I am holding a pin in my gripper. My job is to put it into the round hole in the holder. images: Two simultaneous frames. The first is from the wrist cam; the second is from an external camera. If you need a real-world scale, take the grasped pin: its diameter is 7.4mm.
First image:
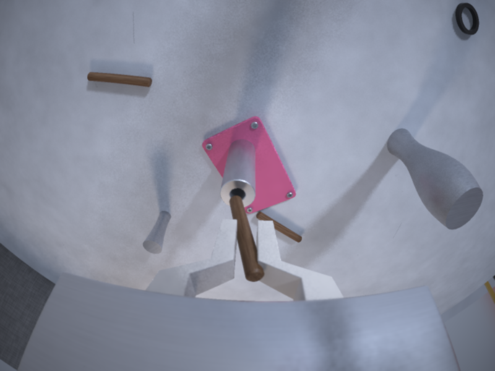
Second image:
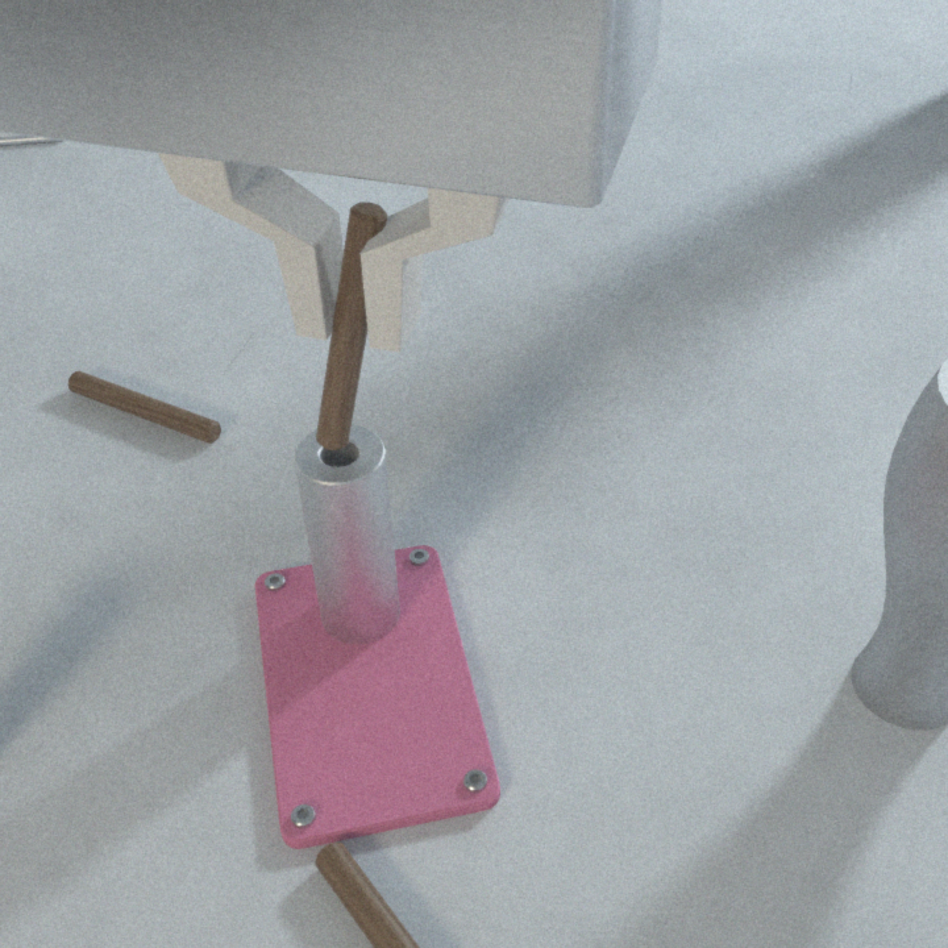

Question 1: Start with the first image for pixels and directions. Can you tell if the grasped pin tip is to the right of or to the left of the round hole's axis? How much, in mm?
left, 1 mm
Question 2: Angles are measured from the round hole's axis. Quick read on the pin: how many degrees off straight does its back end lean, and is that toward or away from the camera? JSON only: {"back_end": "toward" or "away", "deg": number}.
{"back_end": "toward", "deg": 9}
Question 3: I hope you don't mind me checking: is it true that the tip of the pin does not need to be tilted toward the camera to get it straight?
No
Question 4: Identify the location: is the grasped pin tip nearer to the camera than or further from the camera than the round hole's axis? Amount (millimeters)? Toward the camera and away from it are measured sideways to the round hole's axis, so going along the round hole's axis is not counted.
further, 1 mm
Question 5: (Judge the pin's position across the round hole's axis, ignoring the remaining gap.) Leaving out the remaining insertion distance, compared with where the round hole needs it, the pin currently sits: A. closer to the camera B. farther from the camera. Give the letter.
B
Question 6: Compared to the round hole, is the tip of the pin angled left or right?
Left.
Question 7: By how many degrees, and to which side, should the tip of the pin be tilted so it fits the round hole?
10° to the right
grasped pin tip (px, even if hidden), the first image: (235, 200)
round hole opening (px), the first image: (237, 194)
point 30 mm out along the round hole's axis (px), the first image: (234, 231)
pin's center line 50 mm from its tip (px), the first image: (251, 262)
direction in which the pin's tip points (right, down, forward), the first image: [-0.17, -0.44, 0.88]
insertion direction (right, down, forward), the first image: [0.02, -0.57, 0.82]
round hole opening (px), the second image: (339, 452)
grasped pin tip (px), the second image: (331, 442)
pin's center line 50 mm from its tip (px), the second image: (363, 245)
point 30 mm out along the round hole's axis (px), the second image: (325, 346)
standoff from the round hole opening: 4 mm
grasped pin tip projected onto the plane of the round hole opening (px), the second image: (333, 455)
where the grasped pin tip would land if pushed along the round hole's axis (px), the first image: (235, 196)
